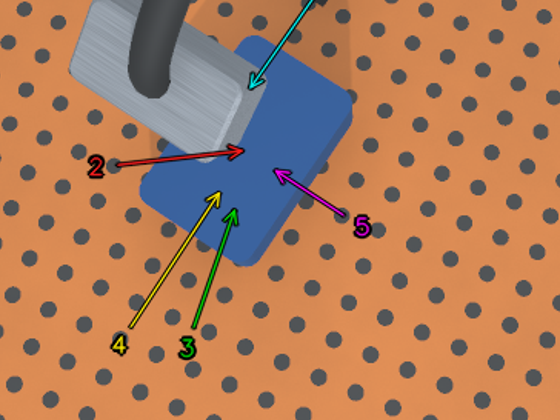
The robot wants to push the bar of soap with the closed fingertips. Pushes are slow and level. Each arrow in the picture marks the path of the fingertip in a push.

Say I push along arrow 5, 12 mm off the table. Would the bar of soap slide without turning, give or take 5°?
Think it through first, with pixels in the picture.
The push goes from [343, 215] to [276, 171].
In the picture, it goes mostly left.
The center of mass is at [250, 152].
The push's line passes through the center of mass.
Pushing left, through the center of mass, slides it with almost no turn.
Answer: Yes.
